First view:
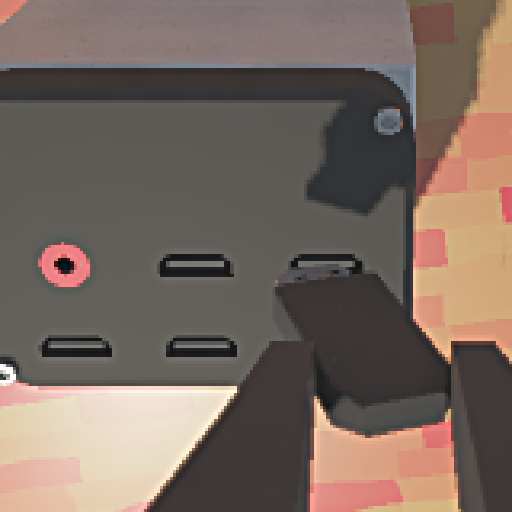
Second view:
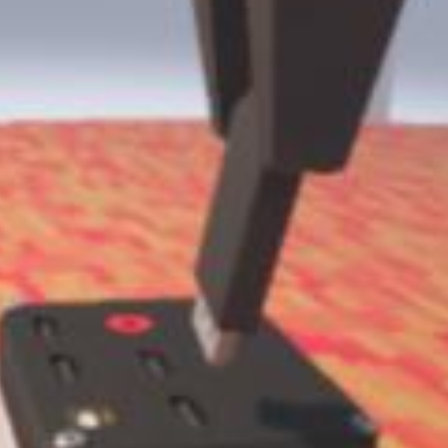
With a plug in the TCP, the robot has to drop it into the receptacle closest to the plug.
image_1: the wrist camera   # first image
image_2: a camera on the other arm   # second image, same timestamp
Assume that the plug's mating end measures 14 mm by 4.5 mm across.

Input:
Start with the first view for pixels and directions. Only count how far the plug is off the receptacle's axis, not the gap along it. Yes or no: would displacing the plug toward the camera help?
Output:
No

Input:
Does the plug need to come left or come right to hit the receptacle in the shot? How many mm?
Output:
Right, 2.5 mm

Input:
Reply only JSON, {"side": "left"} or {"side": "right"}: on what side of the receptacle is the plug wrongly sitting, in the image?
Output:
{"side": "left"}

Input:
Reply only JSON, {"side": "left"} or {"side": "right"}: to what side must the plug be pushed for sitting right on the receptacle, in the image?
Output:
{"side": "right"}

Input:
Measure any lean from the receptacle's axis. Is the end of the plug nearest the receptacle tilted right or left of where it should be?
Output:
left

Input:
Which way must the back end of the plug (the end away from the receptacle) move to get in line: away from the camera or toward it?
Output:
Away from the camera

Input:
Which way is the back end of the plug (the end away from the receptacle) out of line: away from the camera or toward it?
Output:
Toward it
